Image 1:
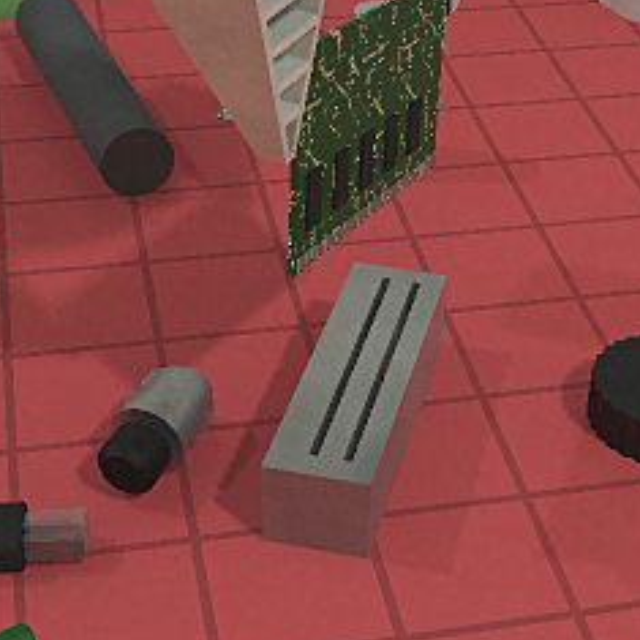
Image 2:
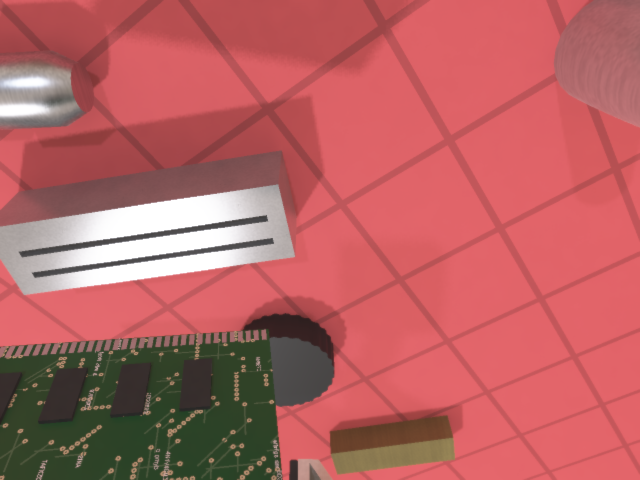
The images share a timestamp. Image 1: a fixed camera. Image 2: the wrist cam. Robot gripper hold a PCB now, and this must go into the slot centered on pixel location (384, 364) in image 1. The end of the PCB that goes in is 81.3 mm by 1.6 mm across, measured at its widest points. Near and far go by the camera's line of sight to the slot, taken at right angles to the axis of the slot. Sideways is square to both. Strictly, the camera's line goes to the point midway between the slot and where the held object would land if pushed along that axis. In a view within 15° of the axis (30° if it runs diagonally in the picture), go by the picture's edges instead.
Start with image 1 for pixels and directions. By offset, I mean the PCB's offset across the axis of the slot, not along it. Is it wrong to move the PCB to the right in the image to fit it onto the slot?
No

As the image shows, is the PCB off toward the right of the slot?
No

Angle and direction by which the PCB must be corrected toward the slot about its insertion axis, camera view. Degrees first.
12° counterclockwise

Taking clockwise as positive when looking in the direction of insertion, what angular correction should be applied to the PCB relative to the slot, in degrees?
-12°

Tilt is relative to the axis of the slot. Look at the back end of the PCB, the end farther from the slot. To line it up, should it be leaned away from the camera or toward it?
Toward it

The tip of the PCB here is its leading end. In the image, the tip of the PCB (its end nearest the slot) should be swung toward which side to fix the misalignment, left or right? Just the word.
right

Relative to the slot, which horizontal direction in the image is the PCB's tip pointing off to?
Left

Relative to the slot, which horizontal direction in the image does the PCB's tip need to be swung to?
Right

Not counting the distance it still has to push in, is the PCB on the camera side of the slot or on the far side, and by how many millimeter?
On the far side, 3.5 mm.

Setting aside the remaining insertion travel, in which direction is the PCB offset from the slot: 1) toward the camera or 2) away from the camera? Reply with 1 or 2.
2
